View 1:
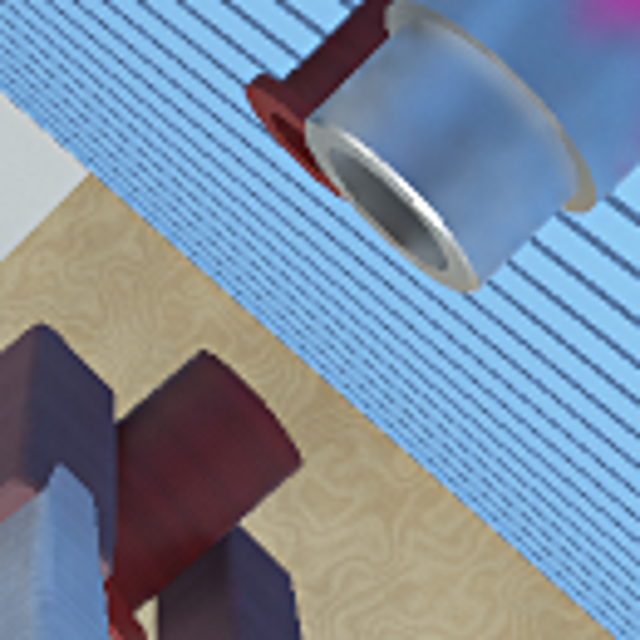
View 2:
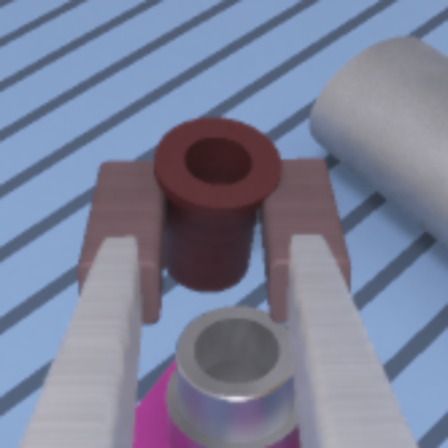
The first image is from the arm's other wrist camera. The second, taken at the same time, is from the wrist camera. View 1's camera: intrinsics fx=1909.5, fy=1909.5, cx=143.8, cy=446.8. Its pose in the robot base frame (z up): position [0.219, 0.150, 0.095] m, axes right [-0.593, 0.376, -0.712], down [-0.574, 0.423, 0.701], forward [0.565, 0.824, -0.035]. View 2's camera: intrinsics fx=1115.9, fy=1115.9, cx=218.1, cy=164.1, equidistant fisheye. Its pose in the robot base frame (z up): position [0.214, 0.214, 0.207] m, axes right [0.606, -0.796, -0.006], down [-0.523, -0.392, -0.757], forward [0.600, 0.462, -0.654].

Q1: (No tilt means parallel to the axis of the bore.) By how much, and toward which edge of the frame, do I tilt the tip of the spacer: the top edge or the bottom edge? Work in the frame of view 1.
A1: 4° toward the top edge
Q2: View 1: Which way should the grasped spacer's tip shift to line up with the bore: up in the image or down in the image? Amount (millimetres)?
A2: up, 4.0 mm
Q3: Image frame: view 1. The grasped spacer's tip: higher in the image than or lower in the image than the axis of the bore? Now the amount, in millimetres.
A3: lower, 4.0 mm
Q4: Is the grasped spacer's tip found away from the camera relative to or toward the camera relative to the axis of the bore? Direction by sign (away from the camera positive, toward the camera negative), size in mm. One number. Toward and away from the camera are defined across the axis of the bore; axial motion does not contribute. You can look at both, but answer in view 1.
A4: 3.3
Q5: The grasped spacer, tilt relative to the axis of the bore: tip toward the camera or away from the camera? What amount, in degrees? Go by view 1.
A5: away, 6 deg
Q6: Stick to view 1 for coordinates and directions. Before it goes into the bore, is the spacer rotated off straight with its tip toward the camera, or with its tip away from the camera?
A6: It's rotated with its tip away from the camera.
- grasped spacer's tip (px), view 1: (250, 409)
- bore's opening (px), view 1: (387, 209)
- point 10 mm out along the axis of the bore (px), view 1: (305, 290)
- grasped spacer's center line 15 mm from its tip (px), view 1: (122, 520)
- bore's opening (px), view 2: (236, 350)
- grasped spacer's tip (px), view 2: (206, 259)
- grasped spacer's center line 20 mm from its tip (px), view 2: (217, 171)
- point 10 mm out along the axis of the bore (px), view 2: (237, 311)
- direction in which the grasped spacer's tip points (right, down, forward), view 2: [-0.09, 0.70, 0.71]
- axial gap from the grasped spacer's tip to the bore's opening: 20.4 mm
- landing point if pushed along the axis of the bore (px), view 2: (208, 342)
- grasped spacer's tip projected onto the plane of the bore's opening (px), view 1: (413, 248)
